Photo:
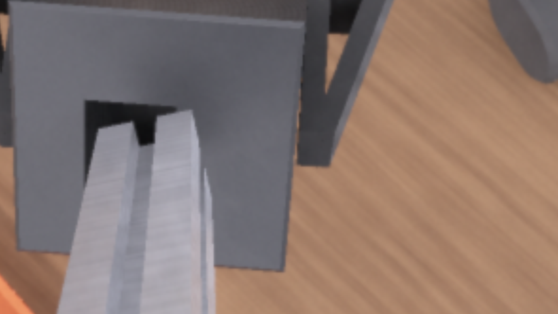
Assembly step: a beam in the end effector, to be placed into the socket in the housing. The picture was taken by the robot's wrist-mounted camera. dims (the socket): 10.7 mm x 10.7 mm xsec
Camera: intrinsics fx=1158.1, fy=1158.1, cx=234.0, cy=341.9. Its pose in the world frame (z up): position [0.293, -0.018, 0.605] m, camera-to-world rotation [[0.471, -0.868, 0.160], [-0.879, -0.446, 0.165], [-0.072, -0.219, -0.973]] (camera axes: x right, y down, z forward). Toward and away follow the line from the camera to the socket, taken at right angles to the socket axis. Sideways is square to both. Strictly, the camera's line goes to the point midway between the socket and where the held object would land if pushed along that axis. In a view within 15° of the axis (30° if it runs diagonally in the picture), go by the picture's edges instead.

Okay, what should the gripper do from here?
Swing the beam's back end 6° left, pivoting on its leading end. Turn it 15° clockwise, as seen from its back end. Shift the beam 3.3 mm left and 3.5 mm away from the camera. Then guide it straight in.
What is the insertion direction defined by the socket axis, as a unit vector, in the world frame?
[0.57, 0.29, -0.77]
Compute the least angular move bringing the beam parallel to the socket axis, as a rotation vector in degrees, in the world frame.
[-5, -1, -4]
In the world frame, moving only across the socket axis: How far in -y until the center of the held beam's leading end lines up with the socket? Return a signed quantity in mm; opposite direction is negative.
-3.5
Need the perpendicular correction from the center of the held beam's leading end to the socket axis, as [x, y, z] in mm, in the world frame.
[-3.2, 3.5, -1.1]
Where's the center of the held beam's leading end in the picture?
(155, 163)
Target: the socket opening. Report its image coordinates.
(129, 148)
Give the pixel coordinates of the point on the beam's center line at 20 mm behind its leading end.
(149, 238)
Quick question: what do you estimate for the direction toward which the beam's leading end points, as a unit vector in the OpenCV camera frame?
[-0.03, -0.48, 0.88]
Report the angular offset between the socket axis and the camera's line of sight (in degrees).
20
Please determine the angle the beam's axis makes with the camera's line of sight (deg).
20
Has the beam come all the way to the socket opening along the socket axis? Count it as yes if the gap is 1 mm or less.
no
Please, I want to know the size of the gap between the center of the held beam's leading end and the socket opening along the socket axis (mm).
10.6
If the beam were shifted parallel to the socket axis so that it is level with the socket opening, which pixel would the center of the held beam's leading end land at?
(167, 133)
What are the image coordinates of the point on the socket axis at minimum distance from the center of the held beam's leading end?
(115, 178)
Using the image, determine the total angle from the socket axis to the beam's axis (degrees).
6
